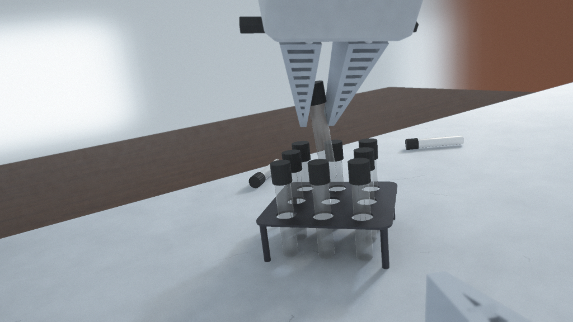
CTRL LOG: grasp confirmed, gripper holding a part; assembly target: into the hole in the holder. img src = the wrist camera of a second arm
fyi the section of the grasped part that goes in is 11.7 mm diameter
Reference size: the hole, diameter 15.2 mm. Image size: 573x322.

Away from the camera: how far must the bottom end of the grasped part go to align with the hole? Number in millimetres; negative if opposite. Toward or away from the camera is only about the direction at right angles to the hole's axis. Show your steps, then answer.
Lower end at (329, 176), hole at (330, 200)
Gap along the axis ≈ 20.2 mm
Pushed straight in, it lands at (331, 201)
Its miss has a component of 1.3 px toward the camera
Scale that way ≈ 0.49 px/mm
Offset = 1.3 / 0.49 = 2.7 mm
Final answer: 2.7

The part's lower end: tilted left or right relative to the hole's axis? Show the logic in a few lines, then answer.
Lower end at (329, 176)
50 mm back along its center line: (318, 112)
If it were straight, that would be at (323, 111)
The difference has a component of 5.8 px left
At about 1.4 px/mm, that's 5.8 / 1.4 = 4.1 mm
Its tail end leans asin(4.1 / 50) = 5° that way, so its lower end points right
Final answer: right
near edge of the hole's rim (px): (330, 204)
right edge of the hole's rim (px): (340, 199)
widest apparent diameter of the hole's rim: 20 px
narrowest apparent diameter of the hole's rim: 7 px
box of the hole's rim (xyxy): [320, 197, 340, 204]
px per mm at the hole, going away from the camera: 0.5
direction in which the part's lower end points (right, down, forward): [0.19, 0.93, 0.30]
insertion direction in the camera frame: [0.11, 0.96, 0.27]
